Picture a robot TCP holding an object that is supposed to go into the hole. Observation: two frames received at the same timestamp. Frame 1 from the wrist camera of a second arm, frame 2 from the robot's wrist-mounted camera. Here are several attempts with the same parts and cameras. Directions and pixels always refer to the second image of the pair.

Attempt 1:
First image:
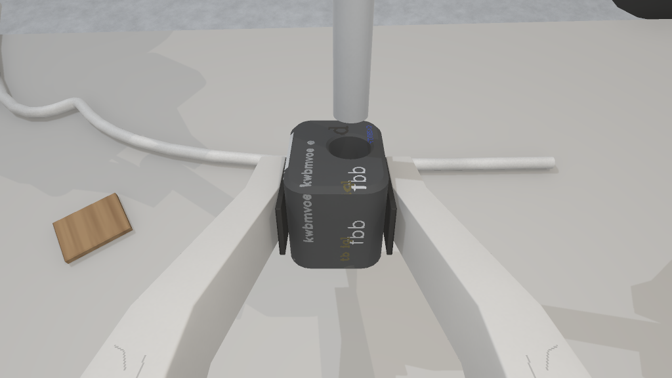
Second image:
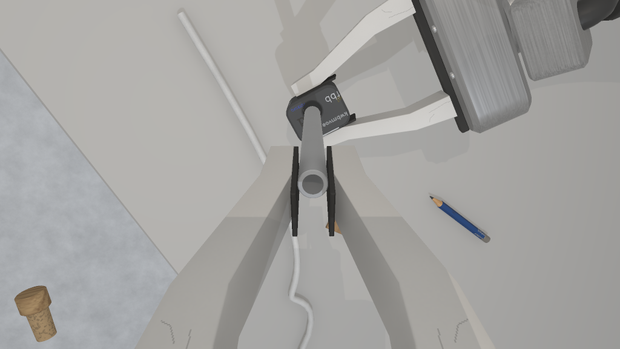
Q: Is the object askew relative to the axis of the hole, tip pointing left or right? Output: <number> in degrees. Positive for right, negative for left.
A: 0
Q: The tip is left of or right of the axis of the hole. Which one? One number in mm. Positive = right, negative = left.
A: 0.0
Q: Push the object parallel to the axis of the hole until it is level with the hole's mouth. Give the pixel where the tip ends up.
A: [312, 111]

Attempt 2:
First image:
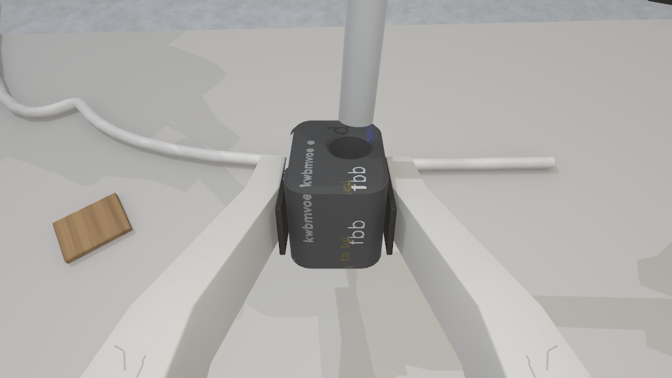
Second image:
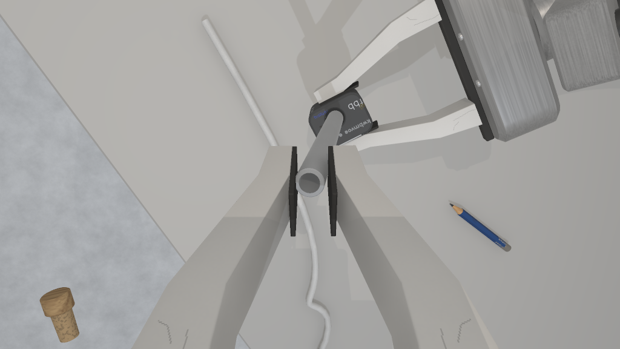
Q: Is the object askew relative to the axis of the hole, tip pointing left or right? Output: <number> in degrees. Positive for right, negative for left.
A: +6
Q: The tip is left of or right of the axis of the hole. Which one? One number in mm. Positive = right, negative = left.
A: 0.0
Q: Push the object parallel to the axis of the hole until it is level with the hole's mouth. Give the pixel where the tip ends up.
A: [335, 115]

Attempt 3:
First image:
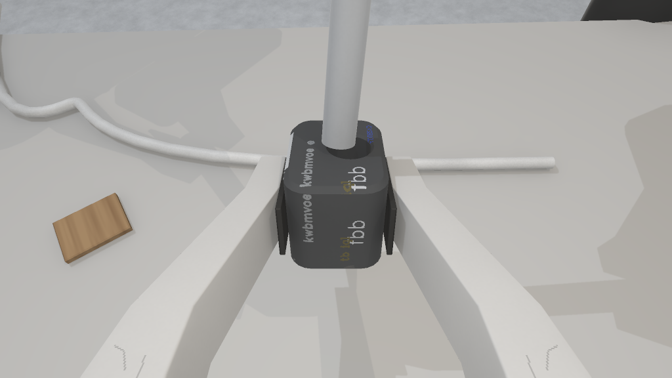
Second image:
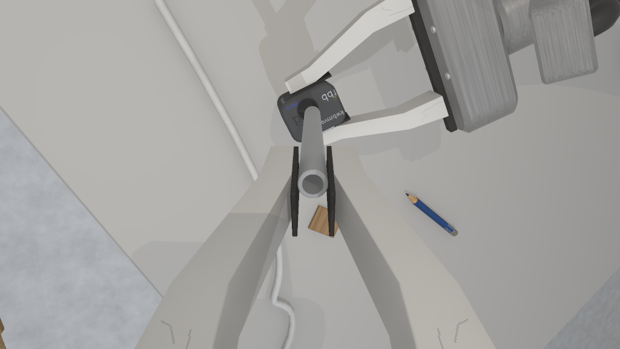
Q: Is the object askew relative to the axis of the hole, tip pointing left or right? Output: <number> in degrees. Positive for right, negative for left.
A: +9
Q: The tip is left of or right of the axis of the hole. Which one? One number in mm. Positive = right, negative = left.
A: +2.8
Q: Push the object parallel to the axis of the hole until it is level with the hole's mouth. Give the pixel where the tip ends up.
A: [311, 113]
